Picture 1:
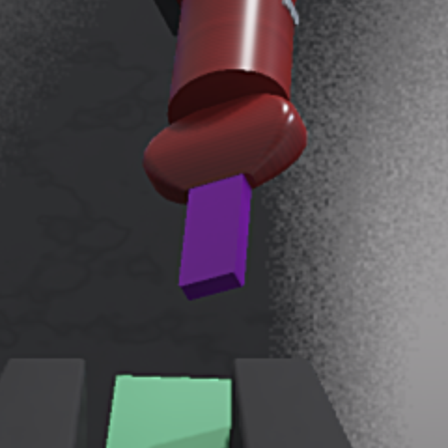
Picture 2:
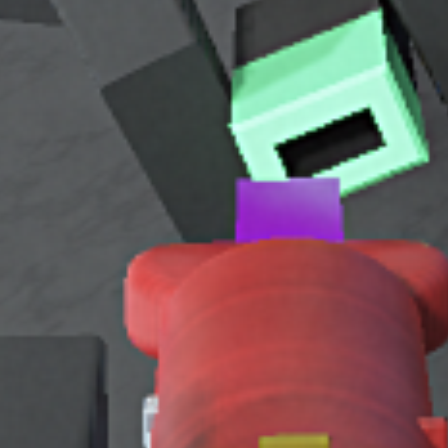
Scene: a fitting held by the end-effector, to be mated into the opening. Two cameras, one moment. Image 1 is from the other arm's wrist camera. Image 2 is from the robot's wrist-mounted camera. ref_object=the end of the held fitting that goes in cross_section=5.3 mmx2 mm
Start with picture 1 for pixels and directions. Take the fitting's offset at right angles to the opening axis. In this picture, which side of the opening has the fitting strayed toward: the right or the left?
It has strayed toward the right.
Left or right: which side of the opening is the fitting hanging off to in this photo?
right
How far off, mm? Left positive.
-1.9 mm
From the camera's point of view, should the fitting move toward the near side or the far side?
Toward the far side.
